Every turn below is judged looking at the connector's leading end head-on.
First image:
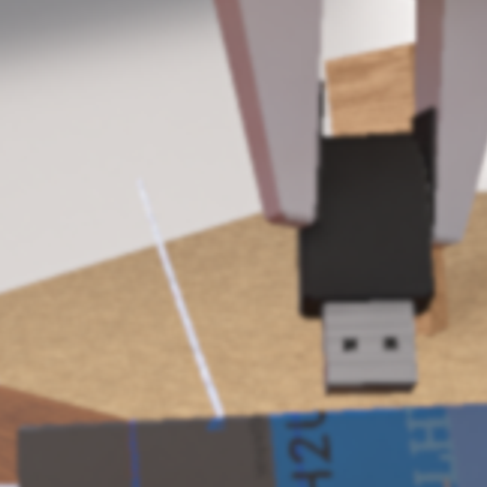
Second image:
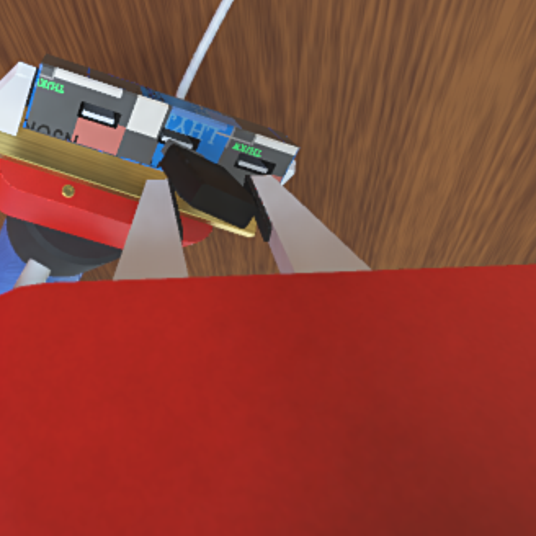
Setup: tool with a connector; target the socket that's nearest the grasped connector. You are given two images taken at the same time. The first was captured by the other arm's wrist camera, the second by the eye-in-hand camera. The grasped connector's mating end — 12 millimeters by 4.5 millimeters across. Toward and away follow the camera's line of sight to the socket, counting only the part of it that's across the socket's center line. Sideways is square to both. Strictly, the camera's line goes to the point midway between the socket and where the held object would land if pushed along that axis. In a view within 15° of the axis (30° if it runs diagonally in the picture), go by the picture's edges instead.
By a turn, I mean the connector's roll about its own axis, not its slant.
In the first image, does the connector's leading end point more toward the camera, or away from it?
Toward
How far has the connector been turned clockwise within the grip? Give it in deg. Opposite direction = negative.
-29
